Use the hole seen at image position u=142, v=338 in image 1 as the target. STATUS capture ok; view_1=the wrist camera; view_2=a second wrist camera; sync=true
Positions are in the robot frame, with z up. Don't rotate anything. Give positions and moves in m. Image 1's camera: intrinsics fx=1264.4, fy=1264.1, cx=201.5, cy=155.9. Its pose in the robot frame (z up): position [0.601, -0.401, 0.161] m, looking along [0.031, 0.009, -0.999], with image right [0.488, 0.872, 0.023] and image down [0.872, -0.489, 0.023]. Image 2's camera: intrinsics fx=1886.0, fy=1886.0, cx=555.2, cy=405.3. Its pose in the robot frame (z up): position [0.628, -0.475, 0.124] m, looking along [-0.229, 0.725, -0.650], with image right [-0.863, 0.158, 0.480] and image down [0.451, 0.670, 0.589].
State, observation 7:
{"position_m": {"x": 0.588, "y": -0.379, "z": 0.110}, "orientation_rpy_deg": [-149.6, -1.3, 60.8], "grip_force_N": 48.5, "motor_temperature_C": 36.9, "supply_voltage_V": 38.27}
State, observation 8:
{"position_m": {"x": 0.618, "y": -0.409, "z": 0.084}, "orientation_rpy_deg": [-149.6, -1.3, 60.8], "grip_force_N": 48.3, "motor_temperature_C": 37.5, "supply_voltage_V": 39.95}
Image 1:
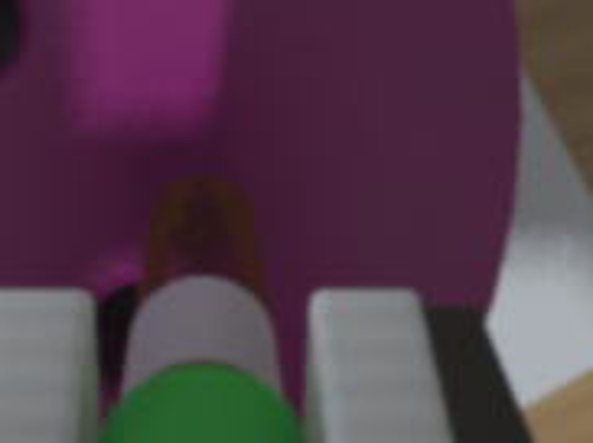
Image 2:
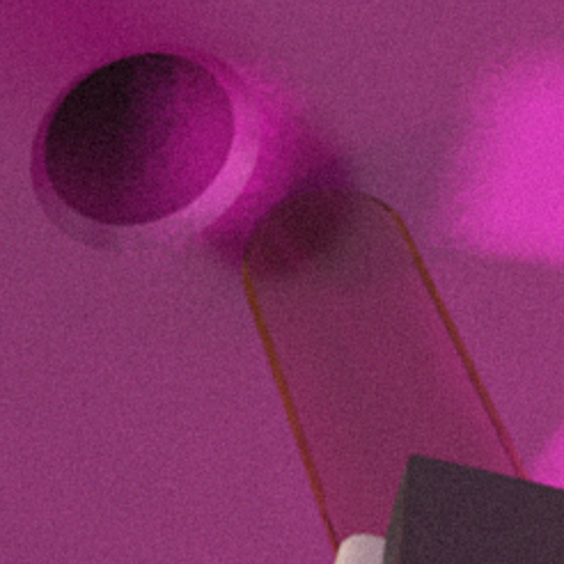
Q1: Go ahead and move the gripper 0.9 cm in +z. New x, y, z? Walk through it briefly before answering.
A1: Now at {"x": 0.618, "y": -0.409, "z": 0.084}
Move by {"x": 0.000, "y": 0.000, "z": 0.009}
x: 0.618 + 0.000 = 0.618
y: -0.409 + 0.000 = -0.409
z: 0.084 + 0.009 = 0.093
Answer: {"x": 0.618, "y": -0.409, "z": 0.093}
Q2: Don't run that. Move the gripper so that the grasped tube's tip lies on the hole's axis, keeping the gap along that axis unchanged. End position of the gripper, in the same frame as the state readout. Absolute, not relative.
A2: {"x": 0.625, "y": -0.419, "z": 0.084}
